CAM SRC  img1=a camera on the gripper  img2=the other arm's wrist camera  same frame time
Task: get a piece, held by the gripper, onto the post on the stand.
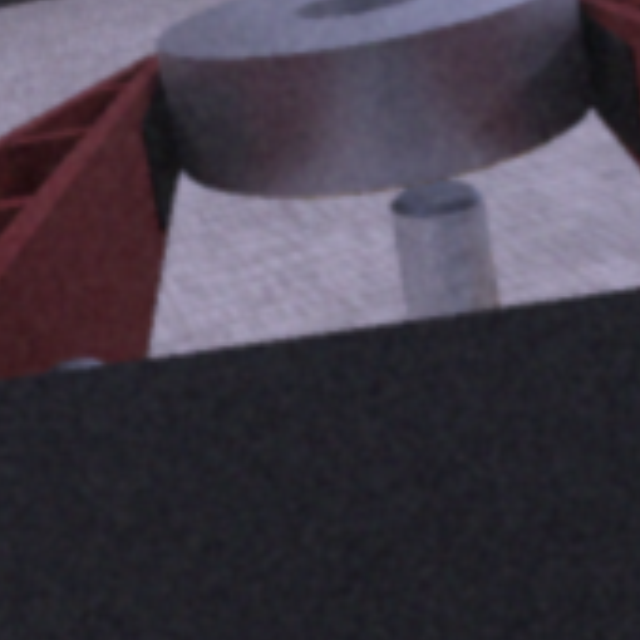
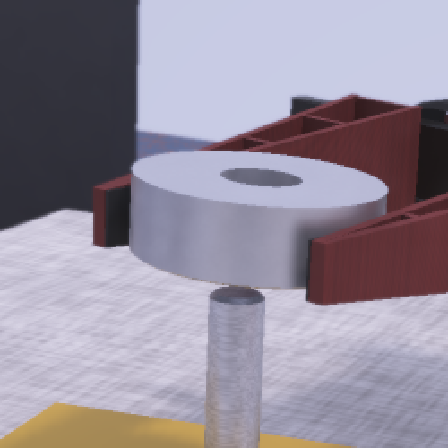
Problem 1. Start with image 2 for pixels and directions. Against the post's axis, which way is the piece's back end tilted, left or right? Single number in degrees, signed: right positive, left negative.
1
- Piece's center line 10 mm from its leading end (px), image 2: (260, 199)
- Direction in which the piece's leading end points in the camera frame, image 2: [-0.12, 0.94, 0.32]
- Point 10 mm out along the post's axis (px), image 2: (239, 238)
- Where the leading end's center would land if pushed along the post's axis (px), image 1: (394, 198)
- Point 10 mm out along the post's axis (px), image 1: (420, 103)
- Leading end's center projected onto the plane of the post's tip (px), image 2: (255, 297)
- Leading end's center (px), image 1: (382, 127)
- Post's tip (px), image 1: (435, 192)
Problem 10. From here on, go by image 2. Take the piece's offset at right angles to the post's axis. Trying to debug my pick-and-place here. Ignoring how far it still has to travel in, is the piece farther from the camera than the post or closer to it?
Closer
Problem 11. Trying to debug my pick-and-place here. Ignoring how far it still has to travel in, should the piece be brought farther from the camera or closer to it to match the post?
Farther
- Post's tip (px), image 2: (237, 292)
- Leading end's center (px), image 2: (257, 254)
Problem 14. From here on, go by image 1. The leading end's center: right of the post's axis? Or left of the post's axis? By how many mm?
4.4 mm left
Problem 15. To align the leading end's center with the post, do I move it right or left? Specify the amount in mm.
4.4 mm right
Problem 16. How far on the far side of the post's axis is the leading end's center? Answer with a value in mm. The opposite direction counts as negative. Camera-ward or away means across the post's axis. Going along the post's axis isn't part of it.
0.1
